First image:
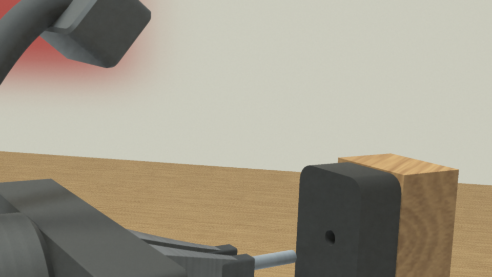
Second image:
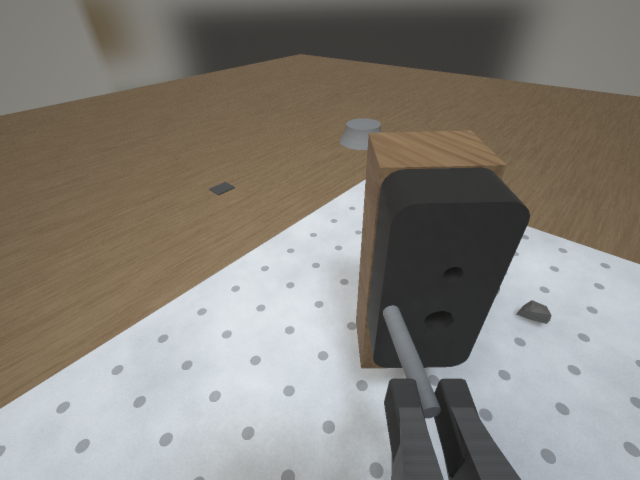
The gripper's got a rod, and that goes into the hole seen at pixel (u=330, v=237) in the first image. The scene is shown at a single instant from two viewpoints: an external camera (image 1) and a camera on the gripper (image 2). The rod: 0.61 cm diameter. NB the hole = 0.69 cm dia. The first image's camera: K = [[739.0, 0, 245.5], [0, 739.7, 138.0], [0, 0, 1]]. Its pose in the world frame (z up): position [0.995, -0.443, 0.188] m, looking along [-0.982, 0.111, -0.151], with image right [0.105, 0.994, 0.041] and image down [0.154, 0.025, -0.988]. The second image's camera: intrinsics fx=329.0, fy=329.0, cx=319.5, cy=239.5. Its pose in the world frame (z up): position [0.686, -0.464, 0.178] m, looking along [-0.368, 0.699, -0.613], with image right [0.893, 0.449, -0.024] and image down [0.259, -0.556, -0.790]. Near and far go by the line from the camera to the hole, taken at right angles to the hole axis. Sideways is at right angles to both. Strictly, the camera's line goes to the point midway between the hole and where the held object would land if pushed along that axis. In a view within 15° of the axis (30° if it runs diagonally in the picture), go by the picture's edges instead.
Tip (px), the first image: [292, 256]
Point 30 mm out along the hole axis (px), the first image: [274, 246]
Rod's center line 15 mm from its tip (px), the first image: [267, 260]
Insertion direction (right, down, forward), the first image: [0.84, -0.05, 0.54]
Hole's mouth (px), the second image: [453, 274]
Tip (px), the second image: [390, 311]
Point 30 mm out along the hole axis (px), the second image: [487, 349]
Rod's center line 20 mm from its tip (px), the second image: [409, 358]
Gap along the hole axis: 0.0044 m
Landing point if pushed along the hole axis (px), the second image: [388, 302]
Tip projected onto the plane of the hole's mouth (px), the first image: [299, 255]
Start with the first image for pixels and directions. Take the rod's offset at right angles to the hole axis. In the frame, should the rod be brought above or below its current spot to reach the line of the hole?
Above
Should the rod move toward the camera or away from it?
toward
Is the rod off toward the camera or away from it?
away
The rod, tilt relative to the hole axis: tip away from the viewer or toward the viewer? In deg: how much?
7° away
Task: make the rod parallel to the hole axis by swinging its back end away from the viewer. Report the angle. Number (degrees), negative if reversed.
7
